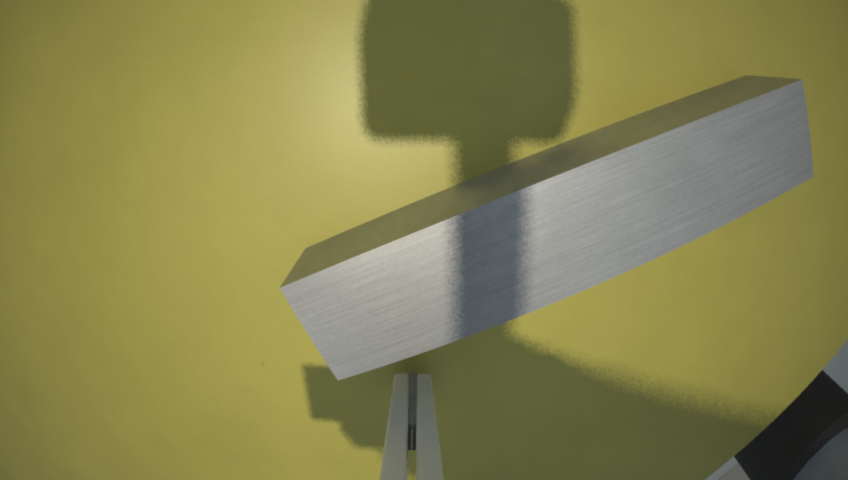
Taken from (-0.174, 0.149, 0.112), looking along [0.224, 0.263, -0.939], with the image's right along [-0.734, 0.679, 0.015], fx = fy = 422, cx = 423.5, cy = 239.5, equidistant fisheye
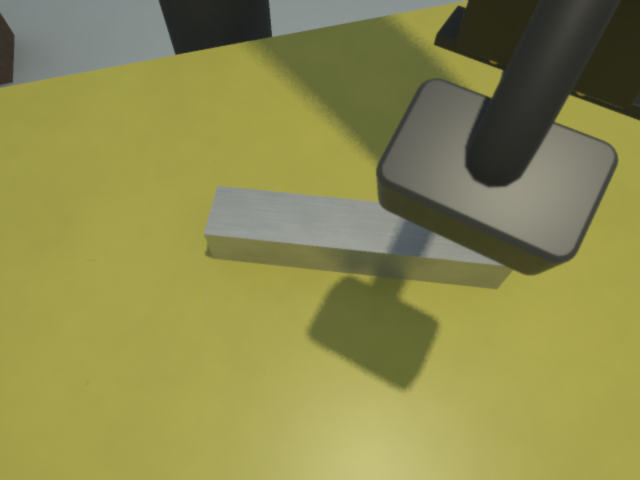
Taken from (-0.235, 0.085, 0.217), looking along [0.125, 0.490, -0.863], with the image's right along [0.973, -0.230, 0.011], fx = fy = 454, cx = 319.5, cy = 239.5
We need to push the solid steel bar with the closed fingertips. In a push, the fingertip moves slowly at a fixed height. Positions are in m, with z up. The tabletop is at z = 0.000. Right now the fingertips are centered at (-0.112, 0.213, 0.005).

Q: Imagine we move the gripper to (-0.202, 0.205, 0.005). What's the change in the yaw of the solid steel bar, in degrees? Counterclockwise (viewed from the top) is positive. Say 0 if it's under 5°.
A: 0
